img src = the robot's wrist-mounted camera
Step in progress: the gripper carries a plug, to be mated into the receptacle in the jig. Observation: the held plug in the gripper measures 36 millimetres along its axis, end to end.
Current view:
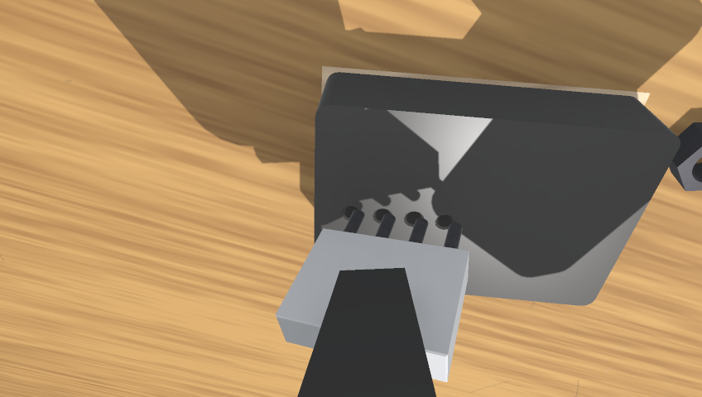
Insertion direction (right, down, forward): [0.08, -0.58, 0.81]
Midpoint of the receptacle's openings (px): [398, 217]
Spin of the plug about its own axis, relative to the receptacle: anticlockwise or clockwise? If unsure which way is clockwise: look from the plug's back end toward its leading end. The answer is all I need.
Anticlockwise
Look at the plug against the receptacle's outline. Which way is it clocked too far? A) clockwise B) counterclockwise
B
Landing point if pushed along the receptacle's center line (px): [405, 207]
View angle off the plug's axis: 45°
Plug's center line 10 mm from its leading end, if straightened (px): [406, 248]
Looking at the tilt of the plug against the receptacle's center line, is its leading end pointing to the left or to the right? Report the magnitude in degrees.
Right, 15°
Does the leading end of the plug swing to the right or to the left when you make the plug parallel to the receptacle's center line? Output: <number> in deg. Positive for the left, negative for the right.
15
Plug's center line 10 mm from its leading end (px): [394, 249]
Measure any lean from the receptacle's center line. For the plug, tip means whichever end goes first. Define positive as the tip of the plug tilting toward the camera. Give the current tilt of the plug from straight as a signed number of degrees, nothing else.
5
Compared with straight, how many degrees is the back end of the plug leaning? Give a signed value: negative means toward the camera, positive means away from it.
+5°
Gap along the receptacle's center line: 5.1 mm
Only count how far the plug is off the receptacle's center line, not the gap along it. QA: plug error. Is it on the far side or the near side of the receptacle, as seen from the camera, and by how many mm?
Near side, 3.1 mm
